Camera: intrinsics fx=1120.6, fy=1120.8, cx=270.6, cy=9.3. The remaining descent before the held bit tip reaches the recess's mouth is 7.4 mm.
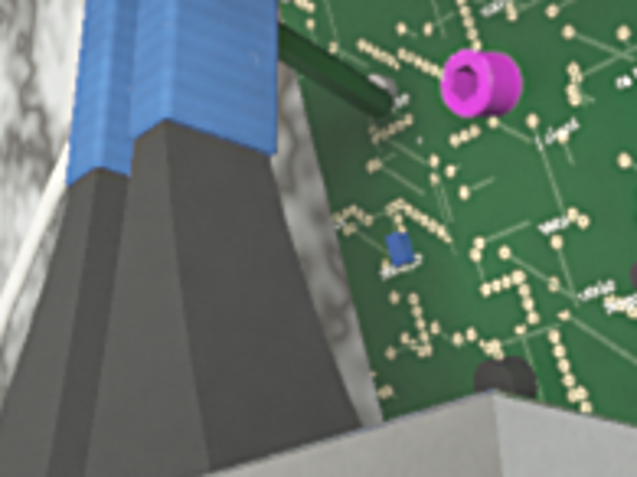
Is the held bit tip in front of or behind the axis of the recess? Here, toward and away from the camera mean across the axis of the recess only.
Behind

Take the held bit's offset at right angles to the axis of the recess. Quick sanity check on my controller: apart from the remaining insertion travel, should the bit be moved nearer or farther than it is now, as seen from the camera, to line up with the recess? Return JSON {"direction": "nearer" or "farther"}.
{"direction": "nearer"}

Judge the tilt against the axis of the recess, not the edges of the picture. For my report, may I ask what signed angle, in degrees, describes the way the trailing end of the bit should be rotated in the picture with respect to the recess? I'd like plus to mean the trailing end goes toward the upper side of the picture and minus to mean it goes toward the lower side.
-20°

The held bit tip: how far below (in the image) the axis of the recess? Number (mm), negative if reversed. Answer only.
4

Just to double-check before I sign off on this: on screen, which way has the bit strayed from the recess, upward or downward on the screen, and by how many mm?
Downward, 4 mm

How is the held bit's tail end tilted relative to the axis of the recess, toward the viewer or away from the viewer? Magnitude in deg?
3° toward

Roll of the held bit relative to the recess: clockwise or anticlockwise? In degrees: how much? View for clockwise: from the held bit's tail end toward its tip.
Can't tell exactly from this view: probably between 16° clockwise and 13° anticlockwise. A closer look or another angle would help.

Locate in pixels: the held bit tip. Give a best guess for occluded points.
(382, 105)

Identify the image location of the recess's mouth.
(465, 83)

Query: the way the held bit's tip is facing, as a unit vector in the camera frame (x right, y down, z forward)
[0.66, 0.43, 0.61]

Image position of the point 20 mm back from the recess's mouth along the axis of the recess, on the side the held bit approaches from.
(370, 75)

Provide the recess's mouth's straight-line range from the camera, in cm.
17.1 cm

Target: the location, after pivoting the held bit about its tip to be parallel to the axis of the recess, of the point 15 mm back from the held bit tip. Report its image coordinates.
(309, 101)

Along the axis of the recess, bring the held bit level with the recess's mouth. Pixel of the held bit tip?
(415, 107)
